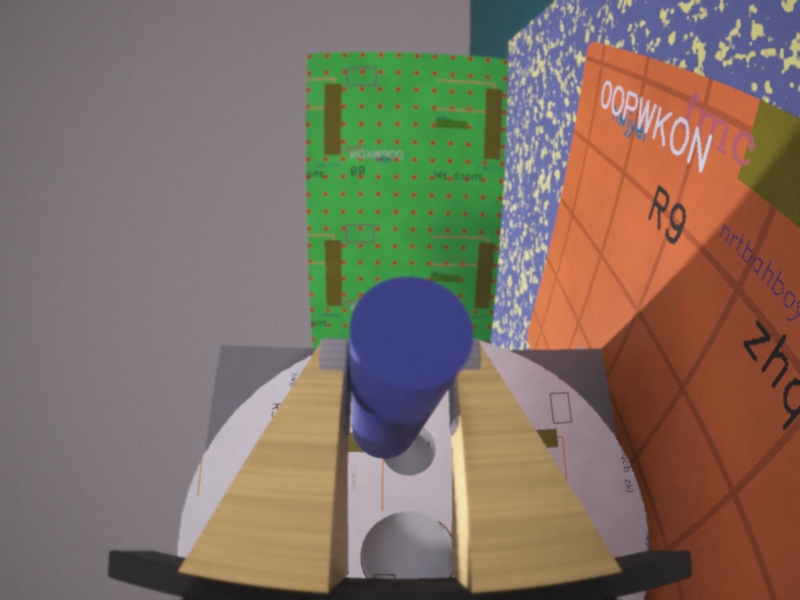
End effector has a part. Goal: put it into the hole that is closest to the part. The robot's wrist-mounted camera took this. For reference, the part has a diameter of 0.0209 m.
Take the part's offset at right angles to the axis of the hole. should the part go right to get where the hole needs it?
yes
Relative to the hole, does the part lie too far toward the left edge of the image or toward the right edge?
It lies too far toward the left edge.
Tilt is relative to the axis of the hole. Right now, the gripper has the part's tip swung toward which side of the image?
Left
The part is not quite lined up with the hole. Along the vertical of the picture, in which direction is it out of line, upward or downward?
Downward
